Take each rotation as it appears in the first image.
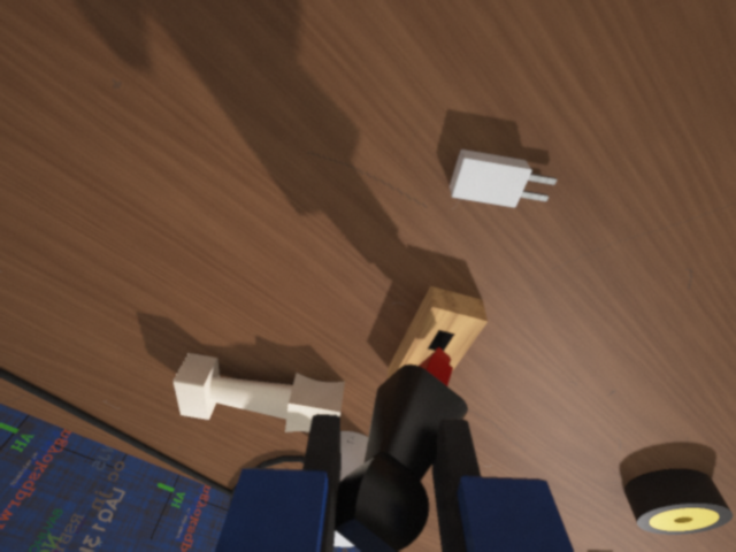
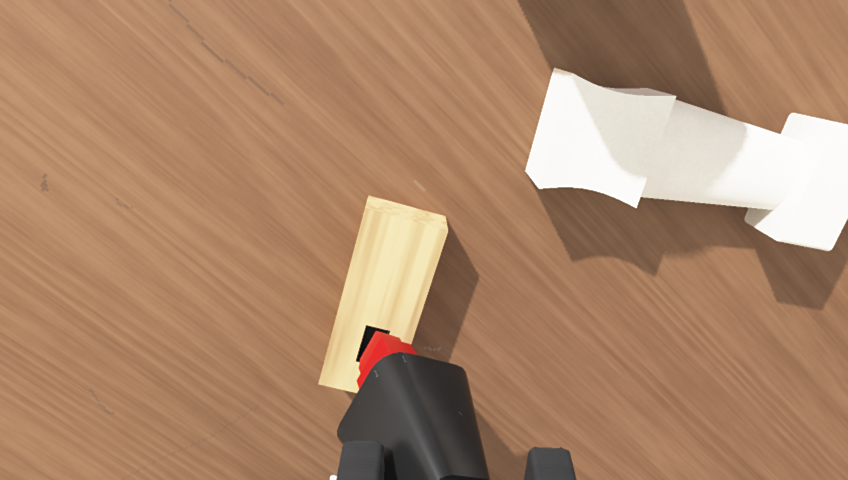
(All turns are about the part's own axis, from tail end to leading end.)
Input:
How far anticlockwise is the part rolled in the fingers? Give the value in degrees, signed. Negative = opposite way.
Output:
-29
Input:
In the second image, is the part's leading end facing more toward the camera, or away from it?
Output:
away
